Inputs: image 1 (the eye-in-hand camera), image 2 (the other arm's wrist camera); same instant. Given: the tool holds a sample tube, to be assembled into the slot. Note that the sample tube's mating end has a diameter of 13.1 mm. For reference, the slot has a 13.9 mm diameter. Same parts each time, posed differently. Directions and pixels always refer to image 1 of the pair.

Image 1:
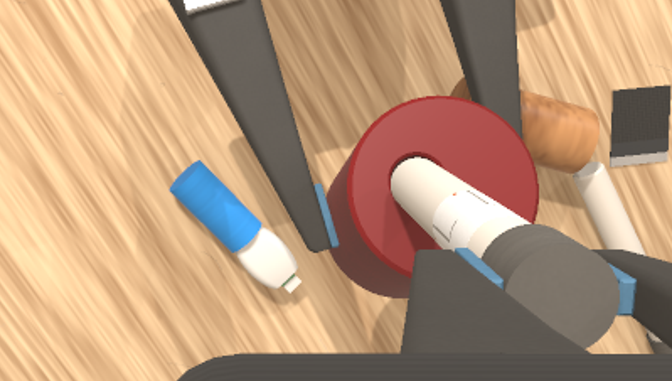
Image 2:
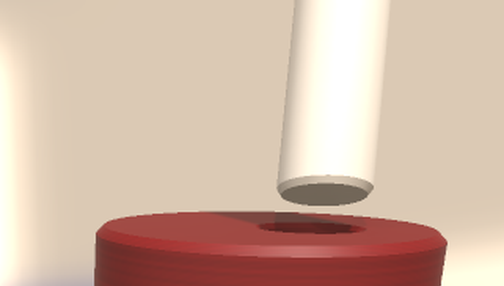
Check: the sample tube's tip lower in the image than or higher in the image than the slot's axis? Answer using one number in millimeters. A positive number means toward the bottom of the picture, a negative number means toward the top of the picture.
1.5
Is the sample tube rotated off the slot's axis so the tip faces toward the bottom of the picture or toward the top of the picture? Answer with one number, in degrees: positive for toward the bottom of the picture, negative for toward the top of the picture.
-20

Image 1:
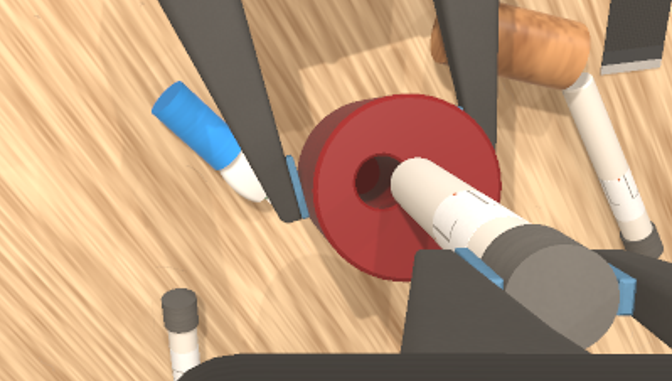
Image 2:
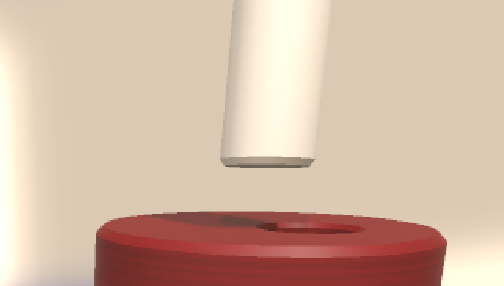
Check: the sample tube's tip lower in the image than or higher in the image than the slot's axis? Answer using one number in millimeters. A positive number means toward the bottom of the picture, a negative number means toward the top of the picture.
-0.4
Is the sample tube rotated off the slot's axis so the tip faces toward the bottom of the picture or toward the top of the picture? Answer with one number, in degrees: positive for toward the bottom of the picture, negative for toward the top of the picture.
-5

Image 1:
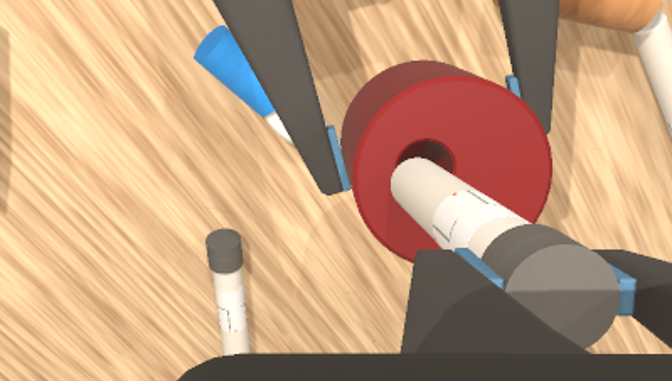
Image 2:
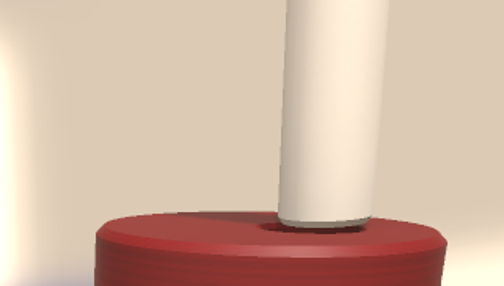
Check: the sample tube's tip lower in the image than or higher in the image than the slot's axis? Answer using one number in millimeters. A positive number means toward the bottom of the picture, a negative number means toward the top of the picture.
3.5
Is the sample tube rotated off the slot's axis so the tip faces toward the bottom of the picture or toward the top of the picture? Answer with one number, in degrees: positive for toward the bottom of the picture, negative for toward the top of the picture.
3
